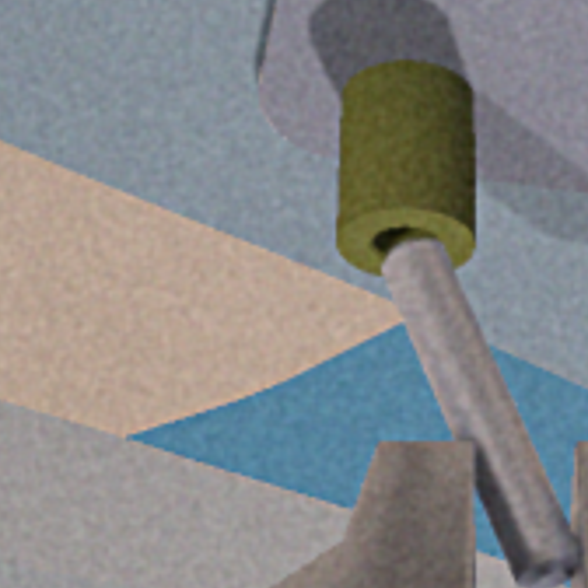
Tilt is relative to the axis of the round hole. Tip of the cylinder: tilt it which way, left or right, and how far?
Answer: 22° to the right
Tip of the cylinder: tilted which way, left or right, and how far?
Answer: 22° to the left
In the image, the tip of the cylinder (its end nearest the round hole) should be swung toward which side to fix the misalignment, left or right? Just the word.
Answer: right
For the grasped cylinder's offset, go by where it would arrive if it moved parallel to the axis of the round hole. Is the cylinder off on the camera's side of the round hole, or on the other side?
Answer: the camera's side
